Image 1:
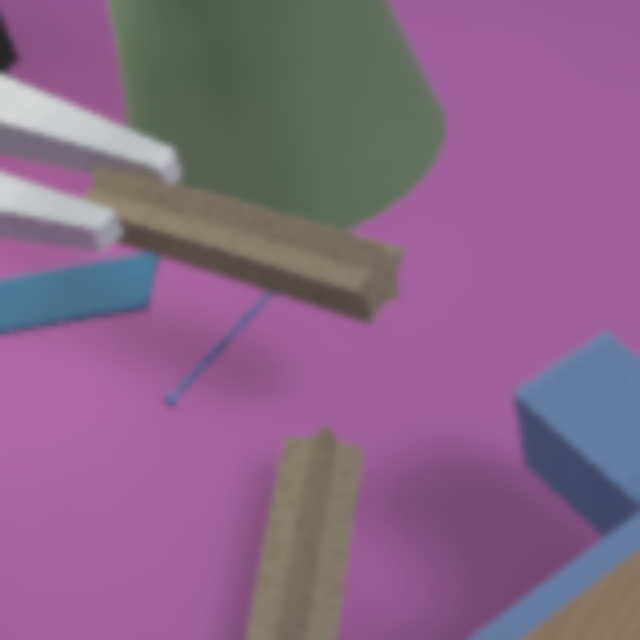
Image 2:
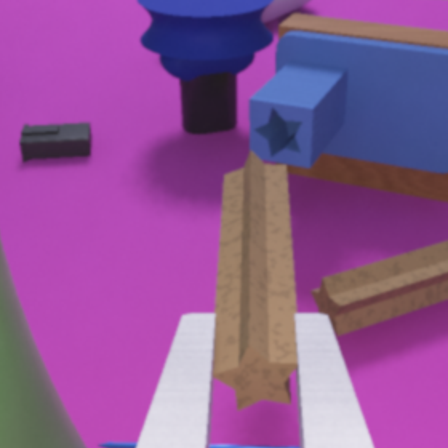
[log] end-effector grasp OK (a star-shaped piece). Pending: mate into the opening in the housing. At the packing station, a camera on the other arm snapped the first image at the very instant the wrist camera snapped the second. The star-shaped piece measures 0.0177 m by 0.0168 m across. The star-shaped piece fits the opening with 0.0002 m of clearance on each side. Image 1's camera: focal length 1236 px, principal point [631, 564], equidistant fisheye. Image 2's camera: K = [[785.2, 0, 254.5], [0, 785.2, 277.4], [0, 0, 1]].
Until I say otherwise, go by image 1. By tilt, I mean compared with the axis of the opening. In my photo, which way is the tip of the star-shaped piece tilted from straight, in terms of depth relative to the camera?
Away from the camera

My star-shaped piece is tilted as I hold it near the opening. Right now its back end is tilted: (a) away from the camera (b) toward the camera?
b

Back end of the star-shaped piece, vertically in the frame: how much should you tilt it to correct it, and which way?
20°, up

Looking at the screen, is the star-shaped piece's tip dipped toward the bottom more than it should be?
No

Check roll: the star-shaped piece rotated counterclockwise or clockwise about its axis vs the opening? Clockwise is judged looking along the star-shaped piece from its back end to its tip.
Clockwise

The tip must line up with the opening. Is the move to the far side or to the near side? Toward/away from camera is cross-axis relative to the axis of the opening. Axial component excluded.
Far side

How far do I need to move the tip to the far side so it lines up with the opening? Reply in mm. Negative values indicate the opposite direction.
+10.5
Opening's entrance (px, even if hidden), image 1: [564, 398]
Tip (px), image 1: [382, 281]
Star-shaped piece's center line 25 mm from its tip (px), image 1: [288, 252]
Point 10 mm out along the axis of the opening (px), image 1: [531, 370]
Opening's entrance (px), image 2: [279, 134]
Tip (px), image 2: [256, 178]
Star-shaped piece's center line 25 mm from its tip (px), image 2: [257, 224]
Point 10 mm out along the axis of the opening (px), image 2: [269, 145]
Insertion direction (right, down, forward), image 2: [0.37, -0.52, 0.77]
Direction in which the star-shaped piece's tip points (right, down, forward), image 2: [0.00, -0.57, 0.82]
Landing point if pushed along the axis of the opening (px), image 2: [308, 119]
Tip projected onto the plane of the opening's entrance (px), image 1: [520, 401]

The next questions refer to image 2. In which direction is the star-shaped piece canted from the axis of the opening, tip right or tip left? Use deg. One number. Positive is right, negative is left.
-22
